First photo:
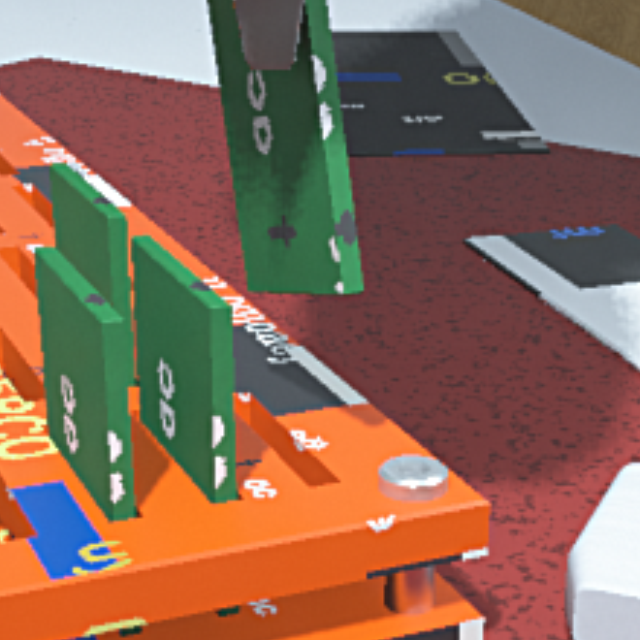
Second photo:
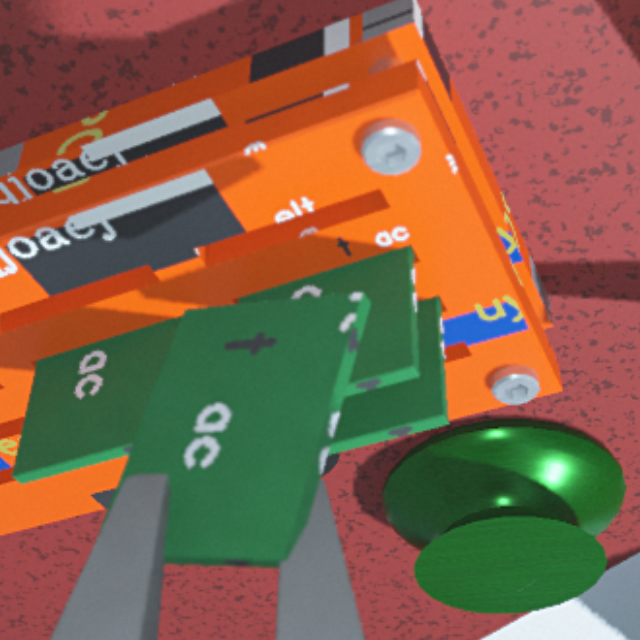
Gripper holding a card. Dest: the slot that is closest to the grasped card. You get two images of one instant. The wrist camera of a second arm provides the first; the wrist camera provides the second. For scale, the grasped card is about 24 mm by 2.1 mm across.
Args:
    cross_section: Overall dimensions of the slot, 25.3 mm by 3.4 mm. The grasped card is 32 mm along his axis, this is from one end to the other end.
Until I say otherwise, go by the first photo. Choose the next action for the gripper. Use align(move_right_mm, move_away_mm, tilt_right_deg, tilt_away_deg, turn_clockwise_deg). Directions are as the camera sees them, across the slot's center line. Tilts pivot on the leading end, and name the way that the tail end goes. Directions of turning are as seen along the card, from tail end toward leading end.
align(-2.6, -1.1, 7, -14, 2)
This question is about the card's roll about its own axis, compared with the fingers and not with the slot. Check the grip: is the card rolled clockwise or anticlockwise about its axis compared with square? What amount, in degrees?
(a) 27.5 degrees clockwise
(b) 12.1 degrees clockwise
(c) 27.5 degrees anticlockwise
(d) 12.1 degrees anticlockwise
c
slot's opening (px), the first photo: [277, 437]
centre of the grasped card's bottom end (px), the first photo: [302, 292]
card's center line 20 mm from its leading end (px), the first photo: [274, 85]
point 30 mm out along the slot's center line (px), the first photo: [274, 145]
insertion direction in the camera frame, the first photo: [0.00, 0.89, 0.46]
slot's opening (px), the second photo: [290, 228]
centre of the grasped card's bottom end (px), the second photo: [274, 304]
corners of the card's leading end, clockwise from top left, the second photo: [185, 308], [363, 289], [371, 301], [194, 318]
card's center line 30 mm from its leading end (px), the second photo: [193, 543]
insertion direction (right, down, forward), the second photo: [0.00, -0.78, 0.63]
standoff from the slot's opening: 15.1 mm
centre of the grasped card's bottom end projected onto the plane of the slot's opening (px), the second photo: [279, 213]
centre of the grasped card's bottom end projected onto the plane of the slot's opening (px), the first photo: [302, 432]
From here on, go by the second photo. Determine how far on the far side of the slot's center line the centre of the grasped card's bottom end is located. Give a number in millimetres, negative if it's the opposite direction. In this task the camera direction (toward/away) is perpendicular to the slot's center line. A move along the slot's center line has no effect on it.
-2.5
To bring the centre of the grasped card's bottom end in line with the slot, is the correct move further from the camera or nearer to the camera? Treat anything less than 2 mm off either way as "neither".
further
